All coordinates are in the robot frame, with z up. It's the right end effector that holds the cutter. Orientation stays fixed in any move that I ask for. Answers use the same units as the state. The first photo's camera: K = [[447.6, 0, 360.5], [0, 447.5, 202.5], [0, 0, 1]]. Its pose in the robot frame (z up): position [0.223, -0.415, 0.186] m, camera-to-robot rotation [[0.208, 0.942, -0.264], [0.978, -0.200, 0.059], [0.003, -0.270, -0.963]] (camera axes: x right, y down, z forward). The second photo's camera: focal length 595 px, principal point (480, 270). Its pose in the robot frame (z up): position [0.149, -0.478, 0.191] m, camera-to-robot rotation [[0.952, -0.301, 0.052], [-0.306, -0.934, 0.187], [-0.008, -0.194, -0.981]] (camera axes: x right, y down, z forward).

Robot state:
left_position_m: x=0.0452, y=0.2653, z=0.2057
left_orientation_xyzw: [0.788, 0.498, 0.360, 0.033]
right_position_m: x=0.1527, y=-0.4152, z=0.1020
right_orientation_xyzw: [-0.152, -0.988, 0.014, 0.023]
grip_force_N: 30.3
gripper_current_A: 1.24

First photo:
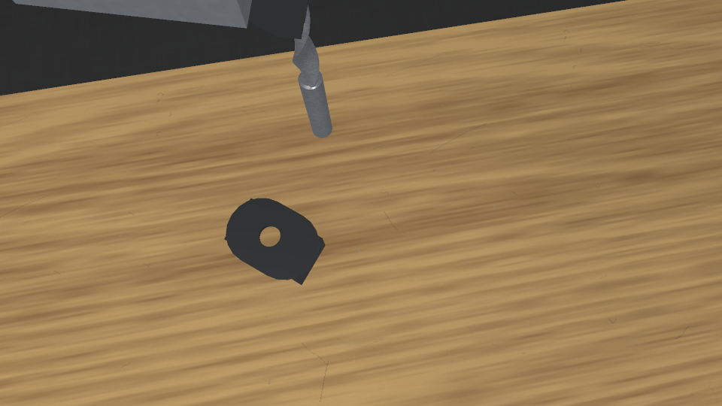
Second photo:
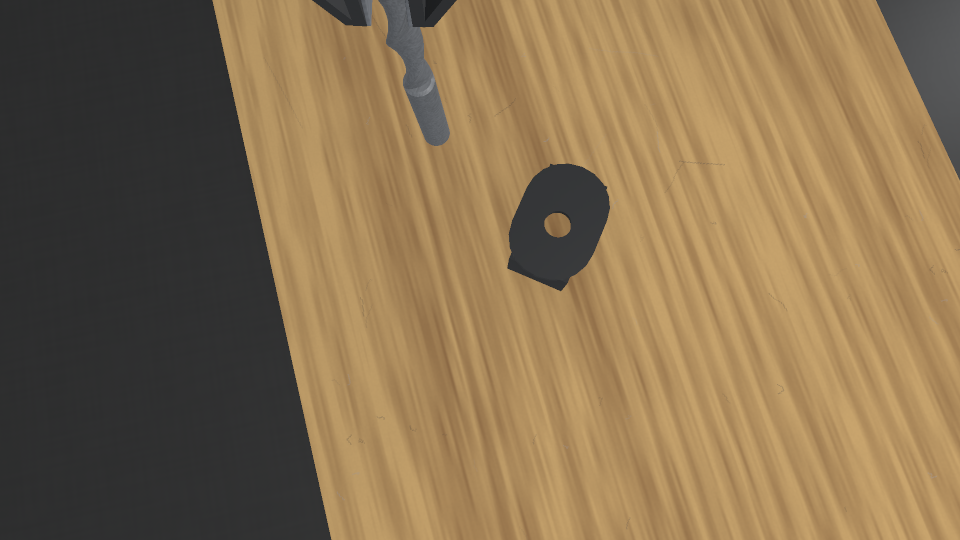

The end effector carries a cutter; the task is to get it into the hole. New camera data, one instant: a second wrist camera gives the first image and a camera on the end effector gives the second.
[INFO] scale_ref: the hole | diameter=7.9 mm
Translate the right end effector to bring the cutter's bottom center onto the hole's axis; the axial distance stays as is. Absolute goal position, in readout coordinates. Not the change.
x=0.1793, y=-0.4420, z=0.1020
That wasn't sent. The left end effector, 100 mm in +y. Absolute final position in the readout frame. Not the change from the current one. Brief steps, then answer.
Now at x=0.0452, y=0.2653, z=0.2057
Move by x=0.0000, y=0.1000, z=0.0000
x: 0.0452 + 0.0000 = 0.0452
y: 0.2653 + 0.1000 = 0.3653
z: 0.2057 + 0.0000 = 0.2057
Answer: x=0.0452, y=0.3653, z=0.2057
